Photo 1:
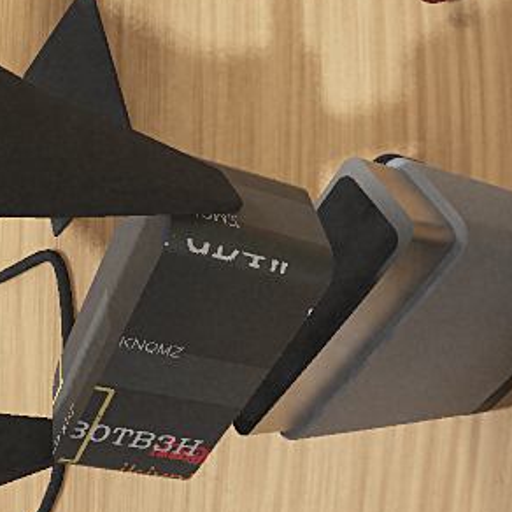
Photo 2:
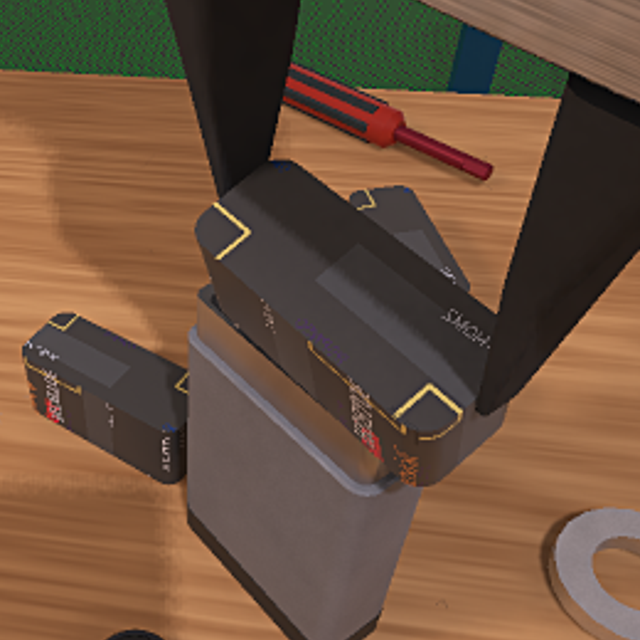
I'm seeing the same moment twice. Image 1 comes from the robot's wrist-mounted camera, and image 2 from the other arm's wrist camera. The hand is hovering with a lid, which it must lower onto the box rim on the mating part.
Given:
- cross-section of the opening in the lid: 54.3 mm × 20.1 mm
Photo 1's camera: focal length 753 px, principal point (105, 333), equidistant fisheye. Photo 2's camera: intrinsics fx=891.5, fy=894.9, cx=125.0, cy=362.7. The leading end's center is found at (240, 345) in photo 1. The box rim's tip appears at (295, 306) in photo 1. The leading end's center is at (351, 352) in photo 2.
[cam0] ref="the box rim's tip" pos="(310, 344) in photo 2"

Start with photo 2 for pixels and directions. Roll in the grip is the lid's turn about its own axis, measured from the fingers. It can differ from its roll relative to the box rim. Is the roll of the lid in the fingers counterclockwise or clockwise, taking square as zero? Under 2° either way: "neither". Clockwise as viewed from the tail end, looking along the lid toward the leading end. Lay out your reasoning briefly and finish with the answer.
Across its leading end, its midline runs from (305, 391) to (396, 313)
Square in the fingers, that would run from (306, 391) to (395, 313)
So it's rolled about 1° clockwise
Answer: neither

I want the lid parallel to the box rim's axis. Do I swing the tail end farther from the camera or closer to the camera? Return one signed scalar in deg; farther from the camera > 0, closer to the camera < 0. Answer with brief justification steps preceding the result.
Leading end at (351, 352)
20 mm back along its center line: (345, 298)
If it were straight, that would be at (367, 272)
The difference has a component of 23.5 px closer to the camera
At about 3.92 px/mm, that's 23.5 / 3.92 = 6.0 mm
Its tail end leans asin(6.0 / 20) = 17° that way, so its leading end points farther from the camera
Answer: 17

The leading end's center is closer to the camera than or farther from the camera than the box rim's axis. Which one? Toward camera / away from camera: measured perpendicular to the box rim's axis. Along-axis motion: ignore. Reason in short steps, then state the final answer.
Photo 2: leading end at (351, 352), box rim at (310, 344)
Photo 1: leading end at (240, 345), box rim at (295, 306)
Let g be the gap along the axis, d the offset away from photo 2's camera, and s the offset to the right in photo 2
s ≈ 7.8 mm
In photo 2 it looks -0.4 mm out along the axis: 0.7 g + 0.72 d - 0.02 s = -0.4
In photo 1 it looks 9.3 mm out along the axis: 0.69 g - 0.72 d + 0.08 s = 9.3
Solving: g = 6.1 mm, d = -6.2 mm
Answer: closer

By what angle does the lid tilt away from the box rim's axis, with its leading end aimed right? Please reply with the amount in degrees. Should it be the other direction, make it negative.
8

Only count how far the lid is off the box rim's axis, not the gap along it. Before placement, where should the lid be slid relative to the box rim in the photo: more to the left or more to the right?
It should be slid more to the left.
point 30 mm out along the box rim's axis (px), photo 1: (151, 301)
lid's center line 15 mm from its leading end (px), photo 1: (160, 329)
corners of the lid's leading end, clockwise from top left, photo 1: (302, 176), (342, 269), (183, 490), (171, 396)
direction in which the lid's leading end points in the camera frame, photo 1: [0.95, 0.19, 0.26]
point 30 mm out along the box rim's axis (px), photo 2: (328, 226)
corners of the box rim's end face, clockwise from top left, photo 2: (192, 292), (259, 256), (446, 403), (374, 452)
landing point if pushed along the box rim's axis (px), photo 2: (347, 373)
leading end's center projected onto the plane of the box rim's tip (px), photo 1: (265, 345)

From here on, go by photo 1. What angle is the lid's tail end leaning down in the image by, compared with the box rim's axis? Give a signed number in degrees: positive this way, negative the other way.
-11

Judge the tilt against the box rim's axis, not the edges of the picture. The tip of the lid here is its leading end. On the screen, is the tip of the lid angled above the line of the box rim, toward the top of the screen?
No
